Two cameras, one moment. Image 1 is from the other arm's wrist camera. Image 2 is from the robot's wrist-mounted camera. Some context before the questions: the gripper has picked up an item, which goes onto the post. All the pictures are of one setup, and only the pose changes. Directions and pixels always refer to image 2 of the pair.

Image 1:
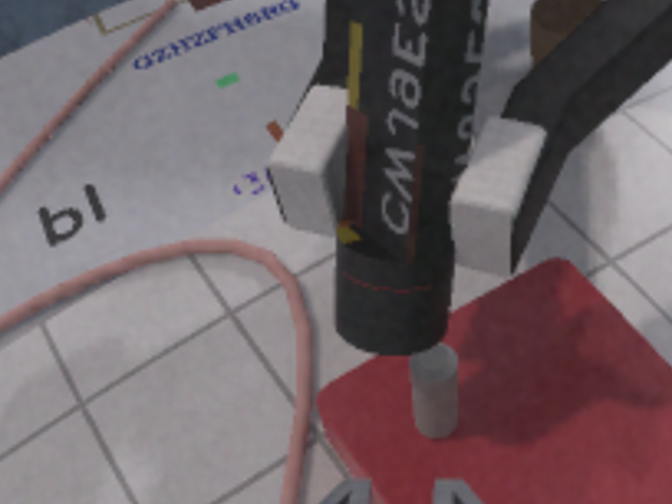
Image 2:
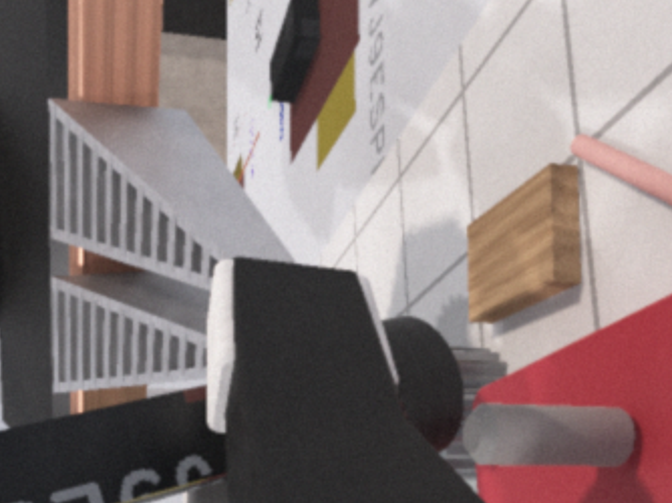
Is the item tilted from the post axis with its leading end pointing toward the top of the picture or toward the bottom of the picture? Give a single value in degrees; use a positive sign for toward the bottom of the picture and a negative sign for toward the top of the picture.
-13
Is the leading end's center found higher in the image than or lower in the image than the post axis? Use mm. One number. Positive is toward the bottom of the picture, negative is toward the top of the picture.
-6.4
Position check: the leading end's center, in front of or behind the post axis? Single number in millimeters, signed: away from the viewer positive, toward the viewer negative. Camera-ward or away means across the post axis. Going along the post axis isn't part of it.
-2.8
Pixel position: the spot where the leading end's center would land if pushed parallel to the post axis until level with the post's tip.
[483, 389]

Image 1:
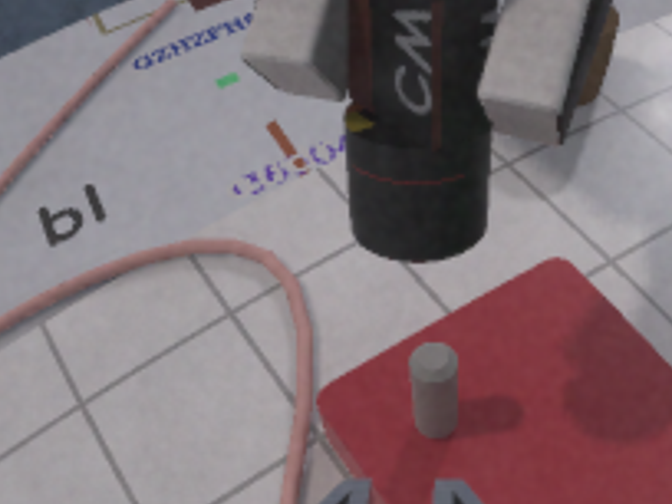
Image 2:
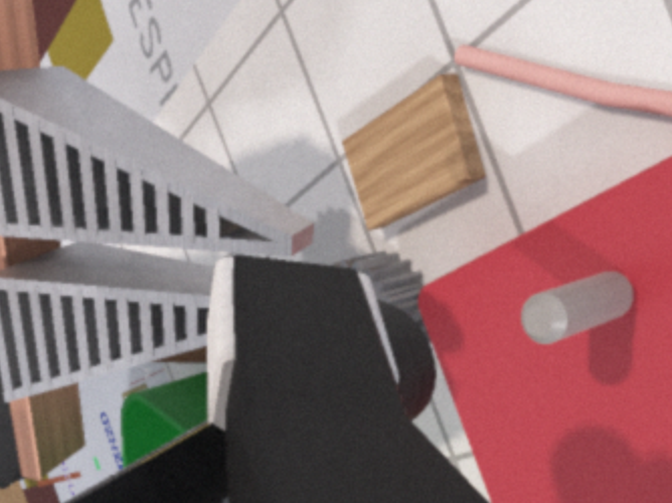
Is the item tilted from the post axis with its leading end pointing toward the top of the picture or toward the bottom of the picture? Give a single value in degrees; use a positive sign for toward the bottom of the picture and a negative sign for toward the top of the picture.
-8
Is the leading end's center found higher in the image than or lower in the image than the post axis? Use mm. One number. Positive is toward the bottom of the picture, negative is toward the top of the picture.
-1.9
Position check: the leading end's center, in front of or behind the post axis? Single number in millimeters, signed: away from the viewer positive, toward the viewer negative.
1.0
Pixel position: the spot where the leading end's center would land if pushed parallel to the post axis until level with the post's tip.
[529, 311]

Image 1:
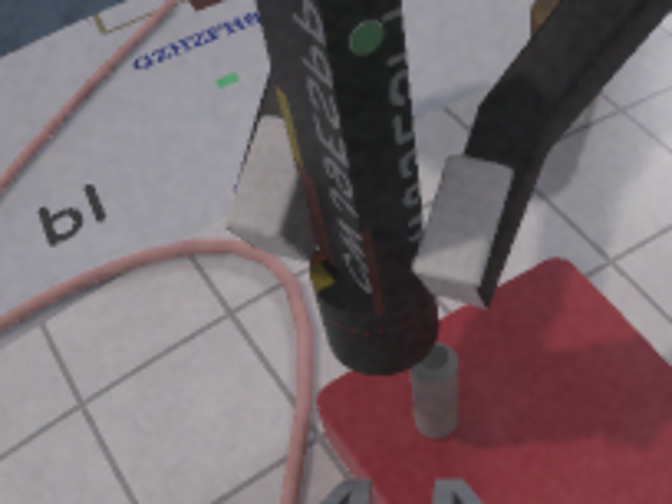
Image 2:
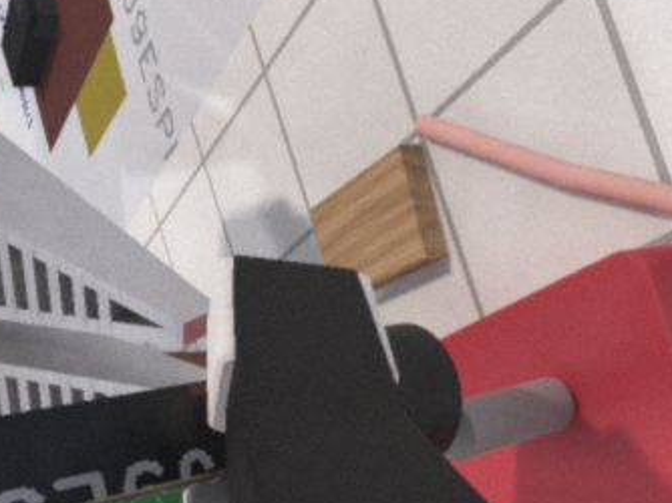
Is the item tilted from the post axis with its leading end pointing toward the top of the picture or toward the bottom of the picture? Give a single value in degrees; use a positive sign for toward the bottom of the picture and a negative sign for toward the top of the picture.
1
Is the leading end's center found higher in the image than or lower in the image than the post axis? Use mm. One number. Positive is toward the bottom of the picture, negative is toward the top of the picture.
-7.0
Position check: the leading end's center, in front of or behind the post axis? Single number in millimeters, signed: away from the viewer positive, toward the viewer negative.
-4.9
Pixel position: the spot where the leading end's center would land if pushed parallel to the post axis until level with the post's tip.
[453, 382]

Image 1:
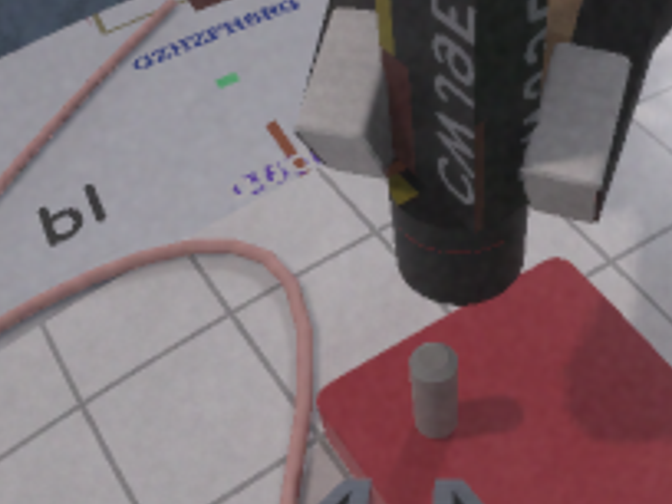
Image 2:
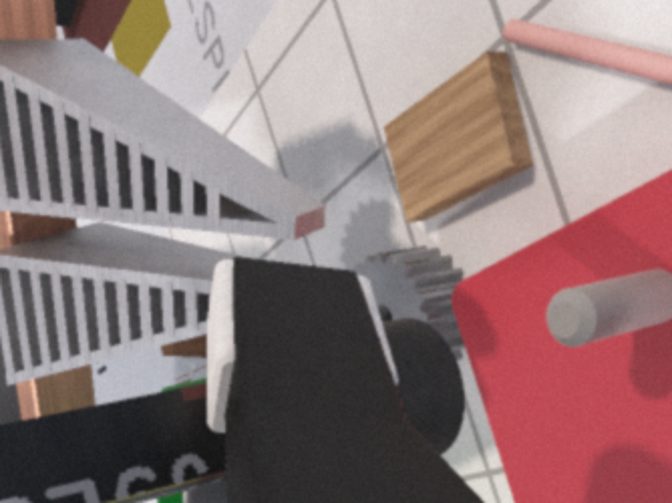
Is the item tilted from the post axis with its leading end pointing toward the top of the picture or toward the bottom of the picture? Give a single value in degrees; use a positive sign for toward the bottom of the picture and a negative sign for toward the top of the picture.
2
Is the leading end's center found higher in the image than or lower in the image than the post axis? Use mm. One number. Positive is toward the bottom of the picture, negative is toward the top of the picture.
4.2
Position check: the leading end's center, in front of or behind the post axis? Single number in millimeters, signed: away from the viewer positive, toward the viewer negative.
2.5
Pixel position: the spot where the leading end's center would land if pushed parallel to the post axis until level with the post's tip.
[556, 349]

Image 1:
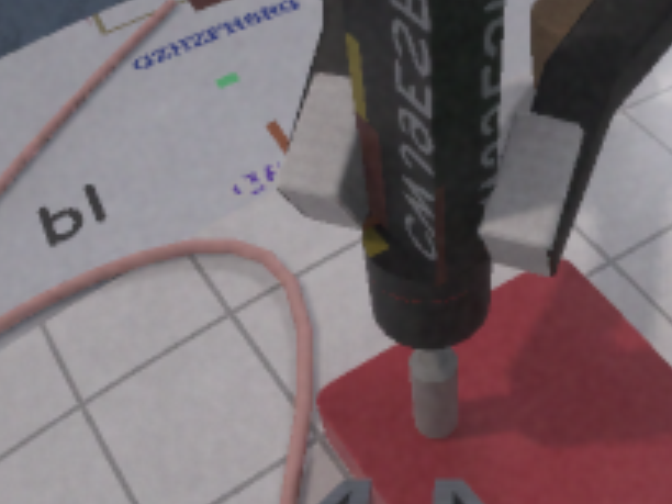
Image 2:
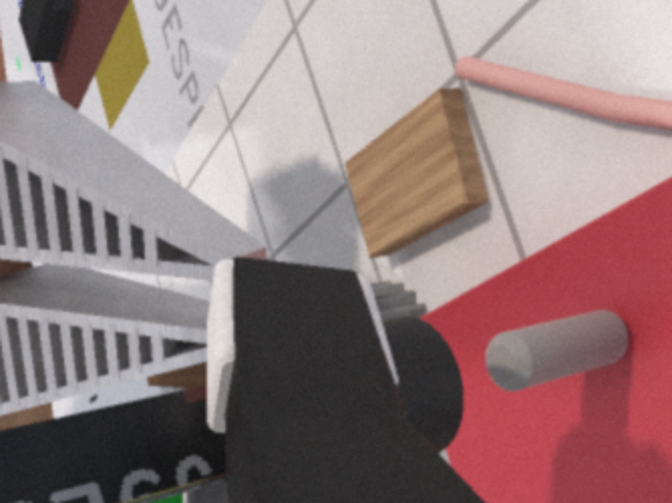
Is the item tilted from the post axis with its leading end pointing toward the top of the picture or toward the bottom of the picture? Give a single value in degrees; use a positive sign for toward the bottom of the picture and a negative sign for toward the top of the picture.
0
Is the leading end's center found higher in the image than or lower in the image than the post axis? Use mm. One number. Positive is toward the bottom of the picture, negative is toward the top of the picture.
0.0
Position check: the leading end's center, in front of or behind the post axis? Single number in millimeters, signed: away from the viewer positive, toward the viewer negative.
0.0
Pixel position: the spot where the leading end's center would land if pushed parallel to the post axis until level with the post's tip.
[500, 364]
